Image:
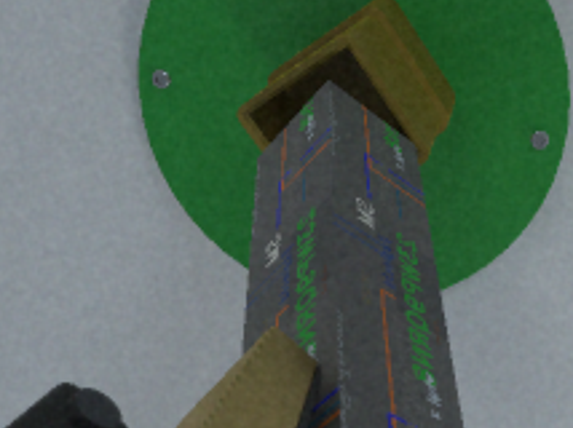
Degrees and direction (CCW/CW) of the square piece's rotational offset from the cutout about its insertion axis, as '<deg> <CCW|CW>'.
13 CCW

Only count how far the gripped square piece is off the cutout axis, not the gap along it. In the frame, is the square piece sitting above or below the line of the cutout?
Below

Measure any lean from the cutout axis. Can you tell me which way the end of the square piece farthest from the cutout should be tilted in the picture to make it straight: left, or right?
Left

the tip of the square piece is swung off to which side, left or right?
left

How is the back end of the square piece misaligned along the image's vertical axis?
Tilted down

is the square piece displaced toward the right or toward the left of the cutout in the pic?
toward the right

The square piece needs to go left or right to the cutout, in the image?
Left

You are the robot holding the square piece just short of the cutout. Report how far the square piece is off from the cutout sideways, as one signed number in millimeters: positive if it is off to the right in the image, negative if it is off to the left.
+2 mm
